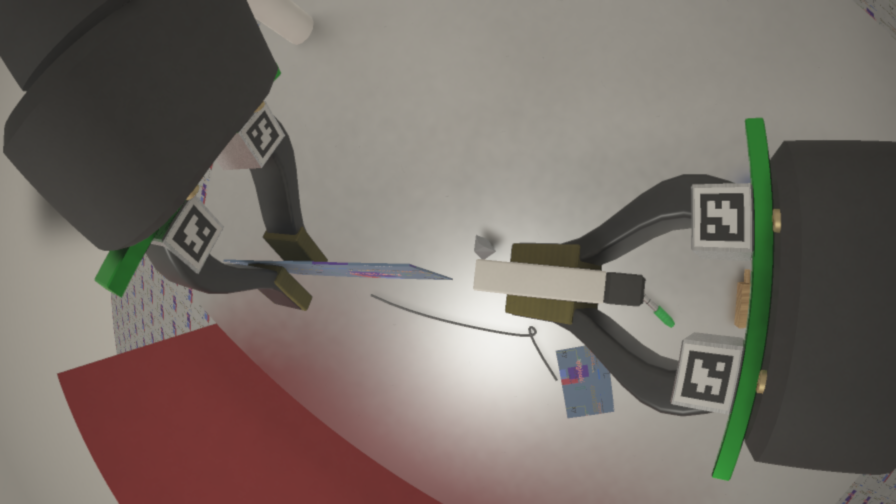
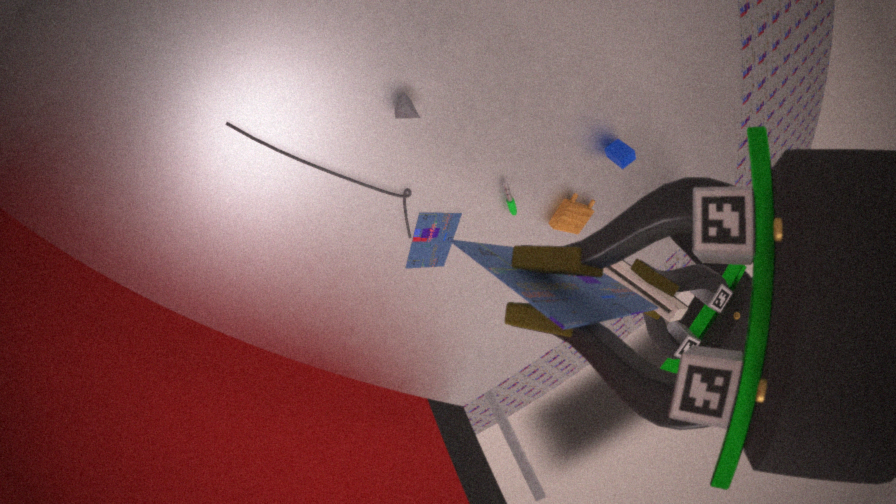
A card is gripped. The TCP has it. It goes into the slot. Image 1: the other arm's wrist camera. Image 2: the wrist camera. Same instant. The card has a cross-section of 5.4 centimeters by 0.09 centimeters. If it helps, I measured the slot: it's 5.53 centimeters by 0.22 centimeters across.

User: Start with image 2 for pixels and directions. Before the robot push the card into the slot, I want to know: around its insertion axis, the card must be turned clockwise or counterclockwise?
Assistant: Clockwise

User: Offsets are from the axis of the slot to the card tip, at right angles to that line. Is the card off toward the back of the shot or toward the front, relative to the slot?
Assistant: Toward the back

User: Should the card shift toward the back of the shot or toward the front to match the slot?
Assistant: Toward the front

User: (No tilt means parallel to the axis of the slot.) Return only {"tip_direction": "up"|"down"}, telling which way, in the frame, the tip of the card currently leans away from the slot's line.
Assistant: {"tip_direction": "up"}

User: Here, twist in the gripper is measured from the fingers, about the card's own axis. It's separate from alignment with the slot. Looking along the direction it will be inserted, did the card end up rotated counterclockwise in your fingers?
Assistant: No

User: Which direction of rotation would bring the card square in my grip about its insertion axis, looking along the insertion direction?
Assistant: Counterclockwise

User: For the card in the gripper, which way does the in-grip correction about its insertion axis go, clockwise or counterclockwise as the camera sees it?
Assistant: counterclockwise

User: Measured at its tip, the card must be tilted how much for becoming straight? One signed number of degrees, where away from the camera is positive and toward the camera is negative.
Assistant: +3°

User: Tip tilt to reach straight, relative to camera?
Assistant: 3° away from the camera.

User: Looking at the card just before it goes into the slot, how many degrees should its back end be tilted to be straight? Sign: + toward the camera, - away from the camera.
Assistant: +3°
